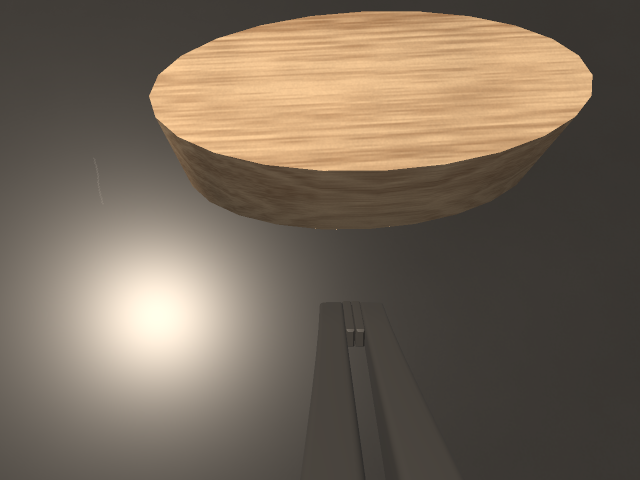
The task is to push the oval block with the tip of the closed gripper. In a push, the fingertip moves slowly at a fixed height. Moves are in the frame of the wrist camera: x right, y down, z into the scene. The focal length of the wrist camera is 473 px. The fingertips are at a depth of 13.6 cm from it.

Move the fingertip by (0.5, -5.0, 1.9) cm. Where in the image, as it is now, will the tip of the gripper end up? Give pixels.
(362, 147)

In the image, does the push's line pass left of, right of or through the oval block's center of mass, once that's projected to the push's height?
Through it

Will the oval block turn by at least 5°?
No.
